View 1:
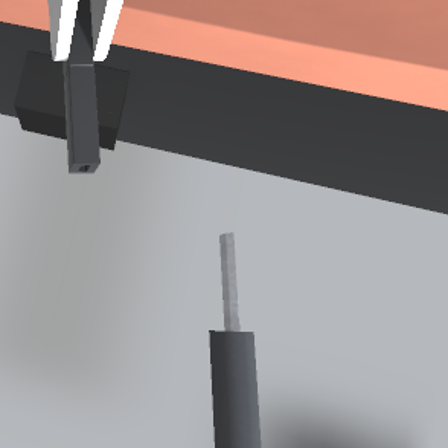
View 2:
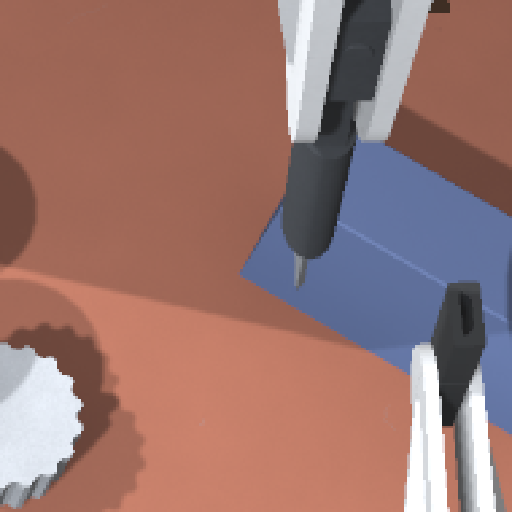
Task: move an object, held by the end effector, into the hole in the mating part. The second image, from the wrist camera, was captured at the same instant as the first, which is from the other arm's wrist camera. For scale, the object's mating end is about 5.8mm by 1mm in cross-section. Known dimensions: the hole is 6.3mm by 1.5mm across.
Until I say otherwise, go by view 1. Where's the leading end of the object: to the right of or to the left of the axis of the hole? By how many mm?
21 mm right
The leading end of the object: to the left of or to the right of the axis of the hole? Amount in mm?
21 mm right
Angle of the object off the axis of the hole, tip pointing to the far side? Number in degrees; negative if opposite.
1
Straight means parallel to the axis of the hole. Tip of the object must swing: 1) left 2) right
1
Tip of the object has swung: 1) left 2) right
2
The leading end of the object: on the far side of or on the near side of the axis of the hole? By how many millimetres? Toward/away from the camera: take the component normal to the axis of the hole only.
7 mm to the far side
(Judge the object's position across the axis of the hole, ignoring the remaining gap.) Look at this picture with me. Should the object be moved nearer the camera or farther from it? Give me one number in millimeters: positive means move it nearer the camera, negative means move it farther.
+7 mm
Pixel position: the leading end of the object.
[225, 234]
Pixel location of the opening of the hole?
[84, 168]
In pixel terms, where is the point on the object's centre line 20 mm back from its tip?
[233, 367]
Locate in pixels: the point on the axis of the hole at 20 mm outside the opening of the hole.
[91, 297]
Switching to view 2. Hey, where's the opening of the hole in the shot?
[467, 313]
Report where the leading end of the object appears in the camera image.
[299, 270]
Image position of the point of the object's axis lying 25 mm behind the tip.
[315, 182]
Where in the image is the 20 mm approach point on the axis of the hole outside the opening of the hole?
[488, 252]
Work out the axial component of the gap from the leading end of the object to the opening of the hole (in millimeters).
11
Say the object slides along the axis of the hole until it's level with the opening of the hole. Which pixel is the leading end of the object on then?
[297, 301]
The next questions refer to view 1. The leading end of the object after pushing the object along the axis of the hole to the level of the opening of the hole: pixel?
[218, 168]
